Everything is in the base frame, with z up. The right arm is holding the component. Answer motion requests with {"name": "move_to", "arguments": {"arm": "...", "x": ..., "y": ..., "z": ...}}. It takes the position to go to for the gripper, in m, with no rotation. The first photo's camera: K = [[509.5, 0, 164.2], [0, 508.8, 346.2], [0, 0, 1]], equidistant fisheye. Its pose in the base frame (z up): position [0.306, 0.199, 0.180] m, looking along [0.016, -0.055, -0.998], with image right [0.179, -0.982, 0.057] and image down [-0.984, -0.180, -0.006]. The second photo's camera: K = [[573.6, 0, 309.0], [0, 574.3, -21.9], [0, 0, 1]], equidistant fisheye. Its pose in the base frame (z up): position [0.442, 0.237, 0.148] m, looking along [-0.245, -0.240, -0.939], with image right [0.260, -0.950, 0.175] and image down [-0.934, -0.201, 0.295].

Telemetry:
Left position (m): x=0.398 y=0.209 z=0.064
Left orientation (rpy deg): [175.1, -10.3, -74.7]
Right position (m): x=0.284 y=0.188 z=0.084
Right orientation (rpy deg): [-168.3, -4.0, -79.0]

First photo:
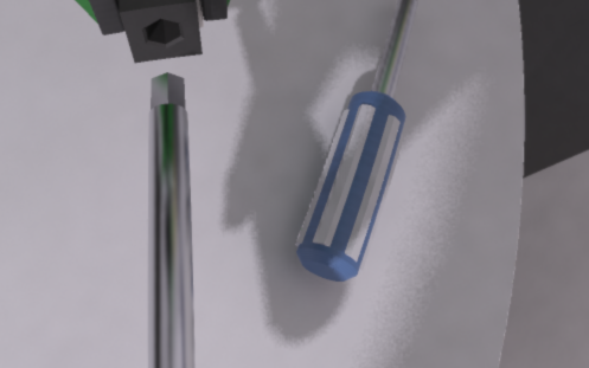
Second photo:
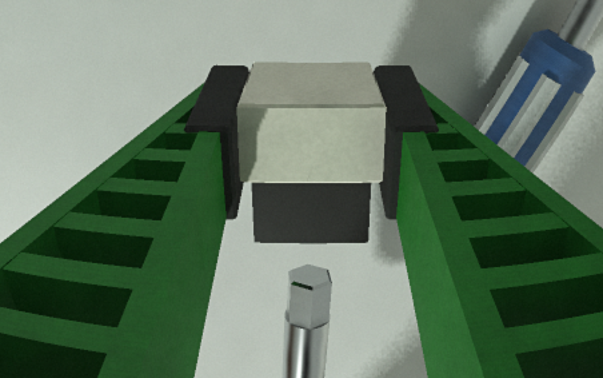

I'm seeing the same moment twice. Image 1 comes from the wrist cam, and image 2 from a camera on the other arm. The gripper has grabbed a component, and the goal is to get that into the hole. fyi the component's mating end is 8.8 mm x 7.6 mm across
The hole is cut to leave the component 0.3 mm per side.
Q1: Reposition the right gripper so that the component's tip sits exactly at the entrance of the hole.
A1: {"name": "move_to", "arguments": {"arm": "right", "x": 0.299, "y": 0.192, "z": 0.083}}

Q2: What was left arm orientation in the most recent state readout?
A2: [175.1, -10.3, -74.7]
